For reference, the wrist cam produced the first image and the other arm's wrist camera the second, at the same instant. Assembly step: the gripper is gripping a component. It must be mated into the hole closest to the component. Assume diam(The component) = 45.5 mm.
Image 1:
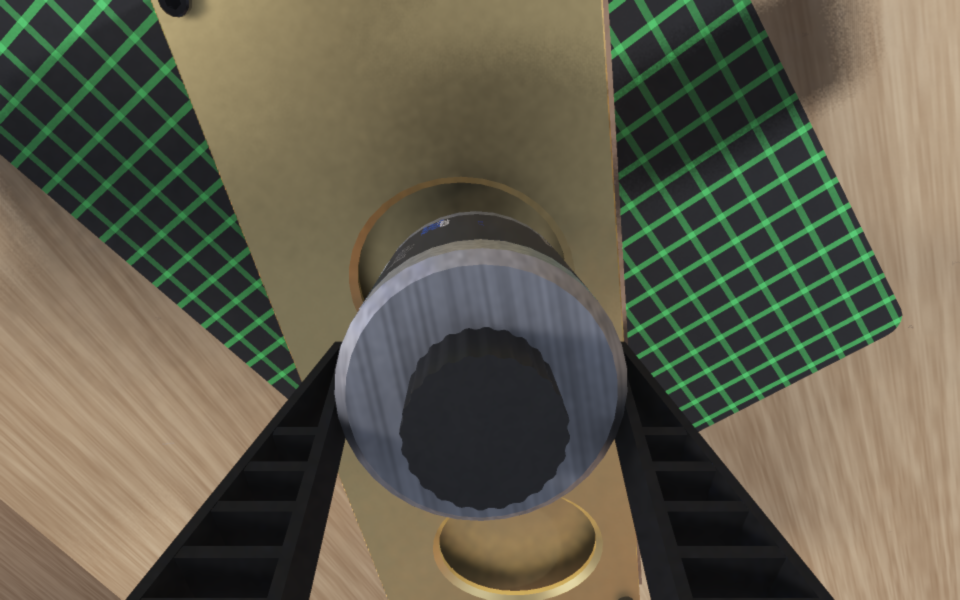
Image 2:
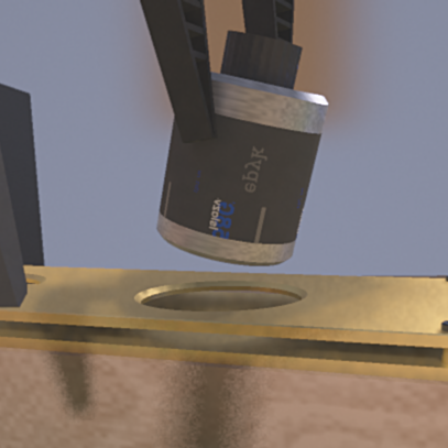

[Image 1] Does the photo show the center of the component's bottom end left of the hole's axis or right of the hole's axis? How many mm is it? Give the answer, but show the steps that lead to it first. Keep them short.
Leading end at [475, 307], hole at [462, 285]
Gap along the axis ≈ 17.3 mm
Pushed straight in, it lands at [476, 273]
Its miss has a component of 13.5 px right
Scale that way ≈ 3.83 px/mm
Offset = 13.5 / 3.83 = 3.5 mm
=> Right, 3.5 mm
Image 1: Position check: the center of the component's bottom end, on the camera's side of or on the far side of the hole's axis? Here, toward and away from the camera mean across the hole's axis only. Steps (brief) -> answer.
Image 1: leading end at [475, 307], hole at [462, 285]
Image 2: leading end at [224, 245], hole at [221, 294]
Let g be the gap along the axis, d the offset away from image 1's camera, and s the offset to the right in image 1
s ≈ 3.5 mm
In image 1 it looks 4.9 mm out along the axis: 0.48 g + 0.88 d - 0.02 s = 4.9
In image 2 it looks 16.1 mm out along the axis: 0.98 g + 0.09 d - 0.15 s = 16.1
Solving: g = 17.3 mm, d = -3.8 mm
=> Camera's side
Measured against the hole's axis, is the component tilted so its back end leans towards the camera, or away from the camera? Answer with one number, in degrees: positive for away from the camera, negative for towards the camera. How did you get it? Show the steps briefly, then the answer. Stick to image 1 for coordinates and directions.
If it were straight, the component would be seen about 31° from end-on
It's seen about 15° from end-on
Its back end leans 31 - 15 = 16° towards the camera, so its leading end points away from the camera
=> -16
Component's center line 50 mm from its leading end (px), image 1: [481, 393]
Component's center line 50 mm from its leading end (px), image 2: [255, 87]
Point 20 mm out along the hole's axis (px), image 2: [219, 235]
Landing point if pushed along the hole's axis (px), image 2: [225, 296]
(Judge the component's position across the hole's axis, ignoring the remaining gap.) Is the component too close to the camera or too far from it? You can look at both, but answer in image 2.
Too close
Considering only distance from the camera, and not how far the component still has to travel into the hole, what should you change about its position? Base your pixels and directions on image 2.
Move it farther from the camera
